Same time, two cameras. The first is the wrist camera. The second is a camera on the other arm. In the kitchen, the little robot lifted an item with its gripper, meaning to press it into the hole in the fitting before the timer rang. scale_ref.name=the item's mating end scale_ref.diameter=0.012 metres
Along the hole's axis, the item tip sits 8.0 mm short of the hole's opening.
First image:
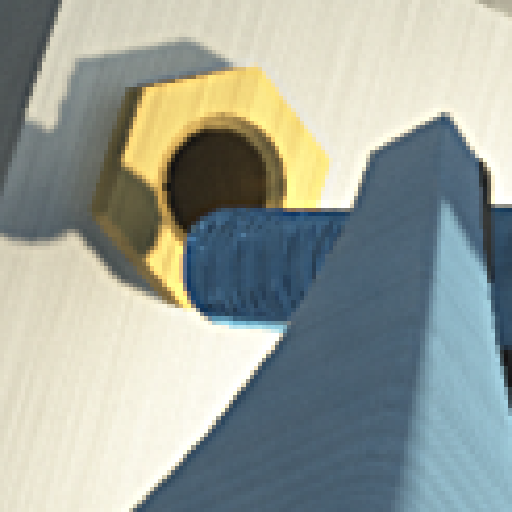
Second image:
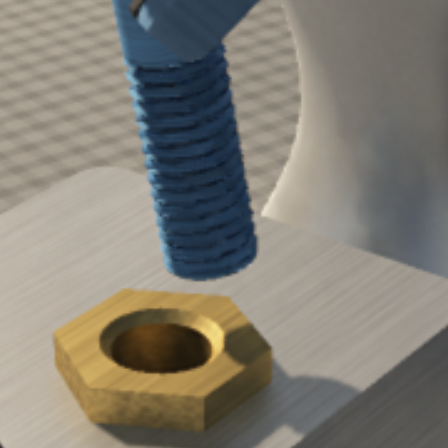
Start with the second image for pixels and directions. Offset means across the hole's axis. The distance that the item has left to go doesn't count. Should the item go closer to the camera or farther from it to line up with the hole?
Closer
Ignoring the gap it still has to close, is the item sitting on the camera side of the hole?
No
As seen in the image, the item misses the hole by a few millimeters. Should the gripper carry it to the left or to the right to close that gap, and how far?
To the left, 6 mm
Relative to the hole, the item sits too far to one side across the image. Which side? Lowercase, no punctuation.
right
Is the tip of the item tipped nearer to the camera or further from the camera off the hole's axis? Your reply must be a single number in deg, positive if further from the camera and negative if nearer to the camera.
0
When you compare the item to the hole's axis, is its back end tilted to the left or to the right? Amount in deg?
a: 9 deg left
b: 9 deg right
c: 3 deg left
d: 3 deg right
a
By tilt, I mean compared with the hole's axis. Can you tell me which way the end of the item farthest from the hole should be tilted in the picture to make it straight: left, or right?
Right
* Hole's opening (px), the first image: (223, 186)
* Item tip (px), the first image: (226, 268)
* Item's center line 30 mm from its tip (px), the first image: (436, 274)
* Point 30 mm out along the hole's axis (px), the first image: (377, 196)
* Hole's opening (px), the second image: (161, 339)
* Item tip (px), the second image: (211, 258)
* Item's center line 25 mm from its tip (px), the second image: (177, 71)
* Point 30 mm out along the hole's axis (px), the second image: (159, 114)
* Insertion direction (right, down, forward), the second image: [0.04, 0.87, 0.49]
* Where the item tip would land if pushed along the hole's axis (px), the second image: (211, 314)
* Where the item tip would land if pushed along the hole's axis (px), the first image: (191, 262)
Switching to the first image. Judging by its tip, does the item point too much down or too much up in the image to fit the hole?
down
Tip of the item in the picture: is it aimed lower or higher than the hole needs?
lower
